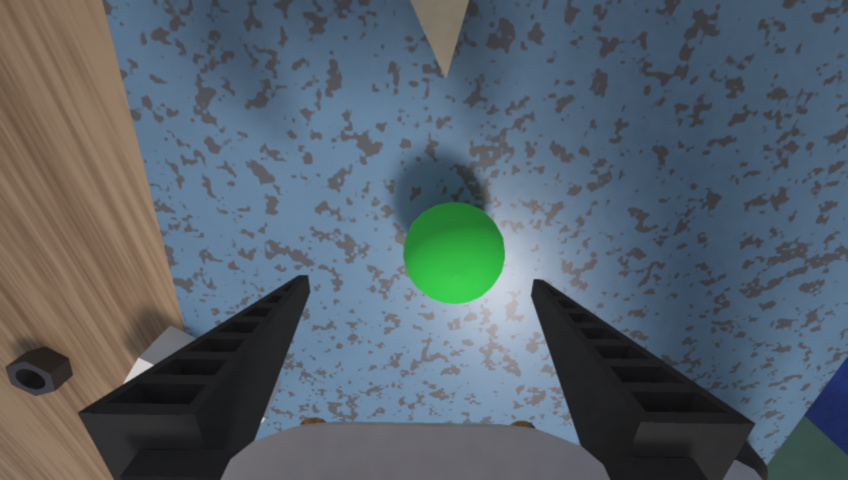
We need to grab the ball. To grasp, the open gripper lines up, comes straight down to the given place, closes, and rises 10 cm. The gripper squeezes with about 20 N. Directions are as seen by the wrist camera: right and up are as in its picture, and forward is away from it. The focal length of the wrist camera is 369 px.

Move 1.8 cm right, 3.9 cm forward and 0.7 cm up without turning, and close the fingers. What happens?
It's held firmly, and lifts cleanly.

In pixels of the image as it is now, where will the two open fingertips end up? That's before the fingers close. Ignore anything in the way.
(373, 259) and (545, 262)

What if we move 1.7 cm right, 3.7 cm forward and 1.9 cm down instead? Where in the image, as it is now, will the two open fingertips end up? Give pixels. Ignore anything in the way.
(370, 316) and (545, 319)
